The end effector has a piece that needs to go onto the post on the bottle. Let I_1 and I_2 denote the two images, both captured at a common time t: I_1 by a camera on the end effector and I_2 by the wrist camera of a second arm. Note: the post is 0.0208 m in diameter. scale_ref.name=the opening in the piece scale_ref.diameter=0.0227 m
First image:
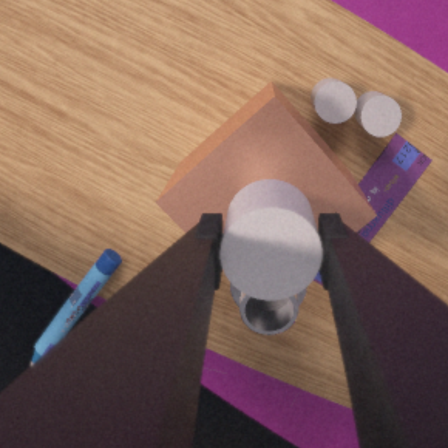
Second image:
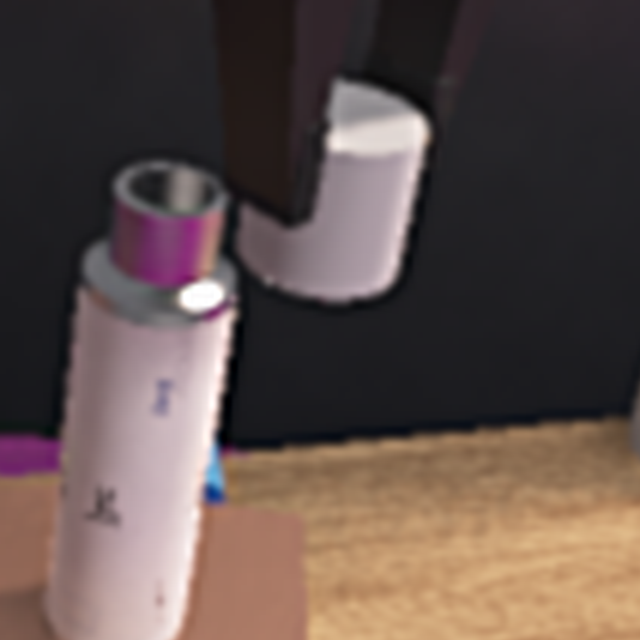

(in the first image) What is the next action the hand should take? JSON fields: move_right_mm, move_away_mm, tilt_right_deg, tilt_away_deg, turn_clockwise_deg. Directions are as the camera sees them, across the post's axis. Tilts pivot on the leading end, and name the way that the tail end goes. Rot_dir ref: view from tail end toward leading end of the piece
{"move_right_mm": -1.1, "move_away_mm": 34.8, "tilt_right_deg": 0, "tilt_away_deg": 0, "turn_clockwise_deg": 0}
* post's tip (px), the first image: (269, 310)
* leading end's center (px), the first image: (269, 220)
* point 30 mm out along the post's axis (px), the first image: (270, 361)
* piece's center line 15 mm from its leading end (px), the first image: (270, 238)
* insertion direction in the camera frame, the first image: [0.00, -0.32, 0.95]
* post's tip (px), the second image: (171, 188)
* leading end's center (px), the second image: (316, 256)
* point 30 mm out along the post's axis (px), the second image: (191, 40)
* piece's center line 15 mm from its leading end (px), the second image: (330, 179)
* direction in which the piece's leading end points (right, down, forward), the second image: [-0.13, 0.88, 0.45]
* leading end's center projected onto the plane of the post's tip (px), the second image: (313, 270)
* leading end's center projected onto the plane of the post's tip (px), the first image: (269, 217)
